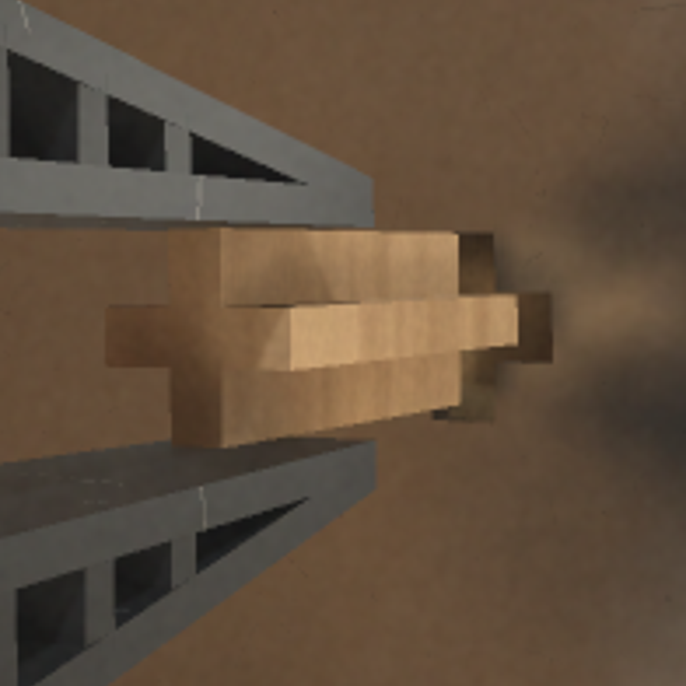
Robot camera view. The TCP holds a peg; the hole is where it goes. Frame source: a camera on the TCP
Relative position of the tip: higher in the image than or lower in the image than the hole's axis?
Higher

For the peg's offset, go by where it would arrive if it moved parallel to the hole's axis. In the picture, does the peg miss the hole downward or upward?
It misses upward in the picture.

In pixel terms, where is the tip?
(437, 319)

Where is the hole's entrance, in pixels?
(462, 327)

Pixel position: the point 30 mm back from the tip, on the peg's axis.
(267, 332)

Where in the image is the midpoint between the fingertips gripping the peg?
(292, 333)

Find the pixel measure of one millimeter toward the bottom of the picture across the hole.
11.2

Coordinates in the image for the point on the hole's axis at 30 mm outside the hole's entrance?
(303, 342)

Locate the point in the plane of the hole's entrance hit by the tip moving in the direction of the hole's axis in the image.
(461, 317)

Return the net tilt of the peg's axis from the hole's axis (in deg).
0°
